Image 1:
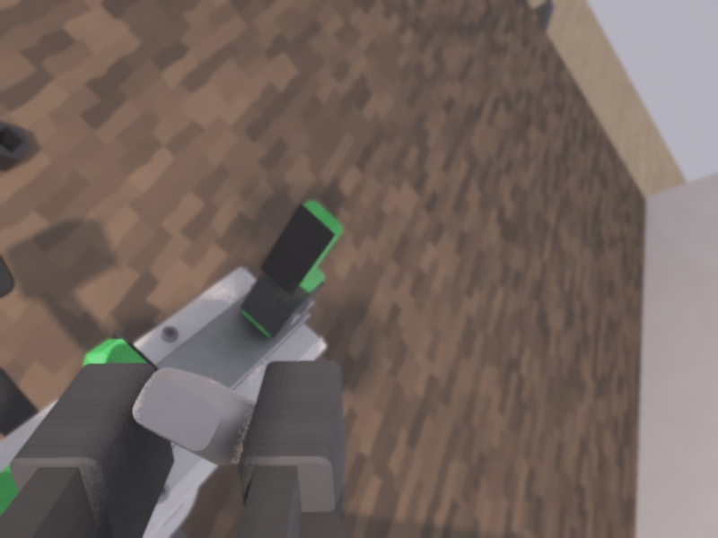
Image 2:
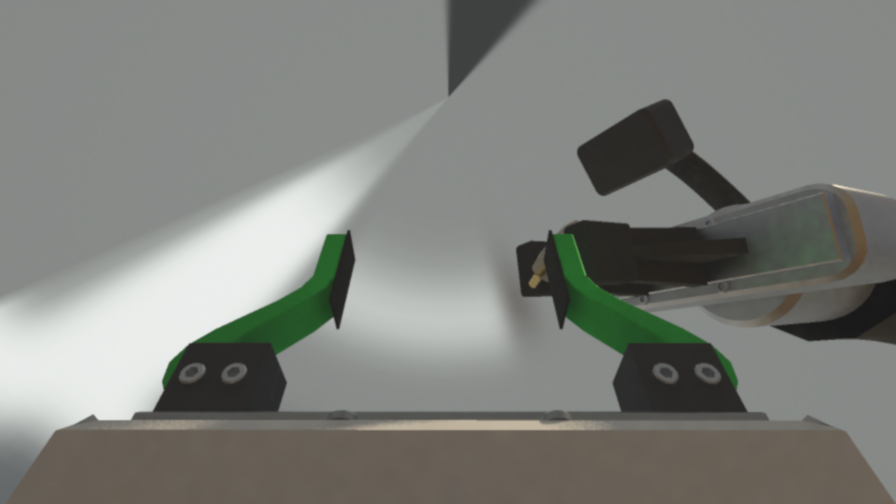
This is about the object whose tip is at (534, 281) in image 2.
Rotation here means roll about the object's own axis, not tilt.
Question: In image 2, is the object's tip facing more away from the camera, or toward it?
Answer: Toward

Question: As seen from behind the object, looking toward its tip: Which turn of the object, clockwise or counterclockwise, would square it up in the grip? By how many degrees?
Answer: Counterclockwise, 25°
